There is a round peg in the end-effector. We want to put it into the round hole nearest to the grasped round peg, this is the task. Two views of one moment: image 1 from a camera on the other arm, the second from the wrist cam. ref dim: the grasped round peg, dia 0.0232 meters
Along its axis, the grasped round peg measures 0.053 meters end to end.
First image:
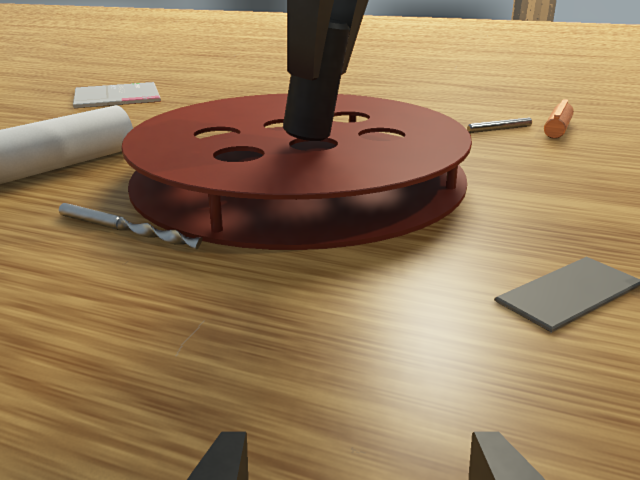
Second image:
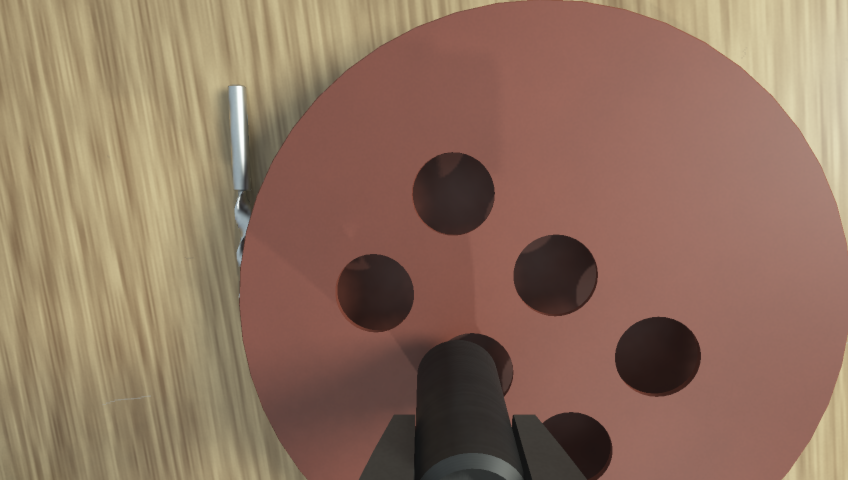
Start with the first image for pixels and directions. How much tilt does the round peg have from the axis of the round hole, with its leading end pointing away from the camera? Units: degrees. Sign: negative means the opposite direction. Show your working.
Leading end at (305, 134)
20 mm back along its center line: (312, 93)
If it were straight, that would be at (305, 93)
The difference has a component of 0.1 px farther from the camera
At about 0.48 px/mm, that's 0.1 / 0.48 = 0.2 mm
Its tail end leans asin(0.2 / 20) = 1° that way, so its leading end points closer to the camera
Answer: -1
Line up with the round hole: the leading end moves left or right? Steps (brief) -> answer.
Leading end at (305, 134), round hole at (313, 143)
Gap along the axis ≈ 5.5 mm
Pushed straight in, it lands at (306, 145)
Its miss has a component of 7.5 px left
Scale that way ≈ 2.05 px/mm
Offset = 7.5 / 2.05 = 3.7 mm
Answer: right
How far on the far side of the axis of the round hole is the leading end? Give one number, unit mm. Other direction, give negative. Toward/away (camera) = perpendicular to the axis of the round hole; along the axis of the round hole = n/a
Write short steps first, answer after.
The first image: leading end at (305, 134), round hole at (313, 143)
The second image: leading end at (456, 372), round hole at (473, 371)
Let g be the gap along the axis, d the offset away from the first image's camera, and s the offset to the right in the first image
s ≈ -3.7 mm
In the first image it looks 4.3 mm out along the axis: 0.96 g + 0.29 d = 4.3
In the second image it looks -4.8 mm across the axis (right is positive): 0.87 d + 0.49 s = -4.8
Solving: g = 5.5 mm, d = -3.4 mm
Answer: -3.4
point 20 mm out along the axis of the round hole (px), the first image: (313, 102)
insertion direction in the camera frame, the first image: [0.01, 0.90, 0.44]
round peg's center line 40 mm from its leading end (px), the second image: (467, 464)
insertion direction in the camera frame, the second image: [0.10, -0.13, 0.99]
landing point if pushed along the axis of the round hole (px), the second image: (457, 366)
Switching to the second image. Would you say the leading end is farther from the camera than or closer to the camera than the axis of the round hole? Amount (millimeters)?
closer, 1.4 mm
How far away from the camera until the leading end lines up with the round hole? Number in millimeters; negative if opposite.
1.4
